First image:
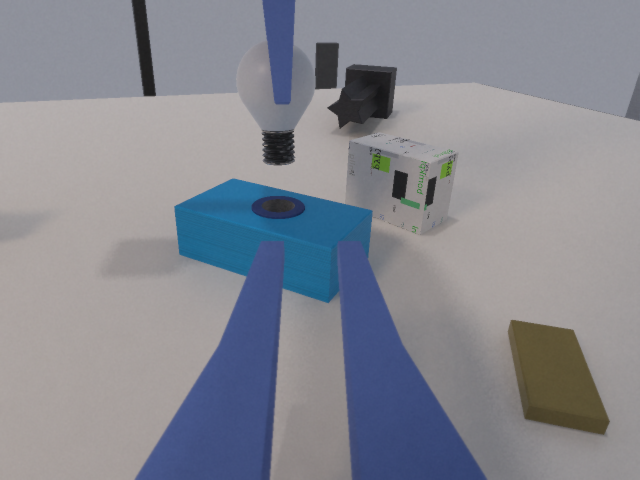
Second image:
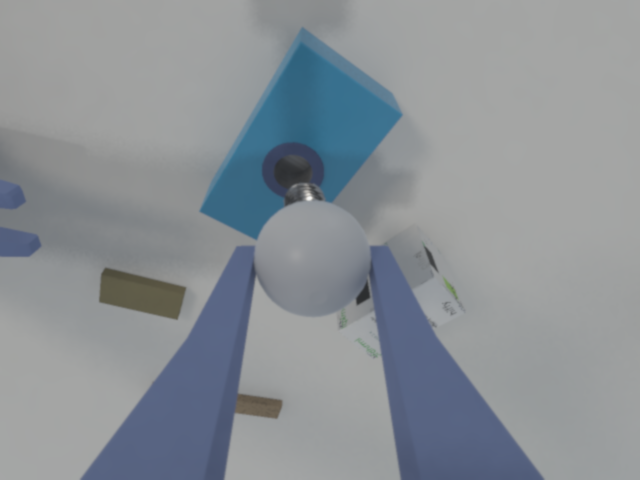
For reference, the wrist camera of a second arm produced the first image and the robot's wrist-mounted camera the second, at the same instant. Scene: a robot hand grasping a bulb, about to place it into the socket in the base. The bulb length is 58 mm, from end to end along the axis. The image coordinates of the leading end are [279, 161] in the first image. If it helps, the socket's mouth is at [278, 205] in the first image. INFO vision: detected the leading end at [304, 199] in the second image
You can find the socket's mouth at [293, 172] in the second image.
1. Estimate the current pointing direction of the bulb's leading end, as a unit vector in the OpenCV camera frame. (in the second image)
[-0.10, -0.57, 0.81]
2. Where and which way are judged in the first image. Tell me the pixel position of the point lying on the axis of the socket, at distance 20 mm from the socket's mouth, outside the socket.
[278, 169]
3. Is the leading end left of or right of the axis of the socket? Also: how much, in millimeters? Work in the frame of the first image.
Right, 0.4 mm
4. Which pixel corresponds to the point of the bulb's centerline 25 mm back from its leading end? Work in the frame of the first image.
[277, 111]
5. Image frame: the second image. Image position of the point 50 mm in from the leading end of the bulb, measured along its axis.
[315, 280]
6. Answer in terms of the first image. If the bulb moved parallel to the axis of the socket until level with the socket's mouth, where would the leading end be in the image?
[279, 201]
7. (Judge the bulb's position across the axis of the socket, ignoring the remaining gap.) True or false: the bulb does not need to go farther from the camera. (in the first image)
True
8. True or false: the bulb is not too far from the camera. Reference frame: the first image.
False
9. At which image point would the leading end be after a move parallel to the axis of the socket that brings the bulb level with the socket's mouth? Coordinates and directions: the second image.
[305, 174]
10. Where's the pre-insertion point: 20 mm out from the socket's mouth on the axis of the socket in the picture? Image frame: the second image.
[291, 195]
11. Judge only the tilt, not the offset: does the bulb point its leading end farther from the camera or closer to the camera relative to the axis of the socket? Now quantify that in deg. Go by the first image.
Closer, 5 degrees
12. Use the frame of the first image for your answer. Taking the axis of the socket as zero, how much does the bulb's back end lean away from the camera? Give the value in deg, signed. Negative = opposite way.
+5
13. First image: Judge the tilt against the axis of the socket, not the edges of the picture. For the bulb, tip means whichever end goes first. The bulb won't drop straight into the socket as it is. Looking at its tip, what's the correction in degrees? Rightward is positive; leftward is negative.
-2°
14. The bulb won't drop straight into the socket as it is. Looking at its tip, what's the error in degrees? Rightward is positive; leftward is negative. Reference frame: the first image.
+2°
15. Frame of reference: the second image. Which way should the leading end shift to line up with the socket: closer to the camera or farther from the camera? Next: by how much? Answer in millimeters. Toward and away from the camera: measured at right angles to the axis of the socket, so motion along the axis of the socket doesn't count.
Closer, 0.2 mm
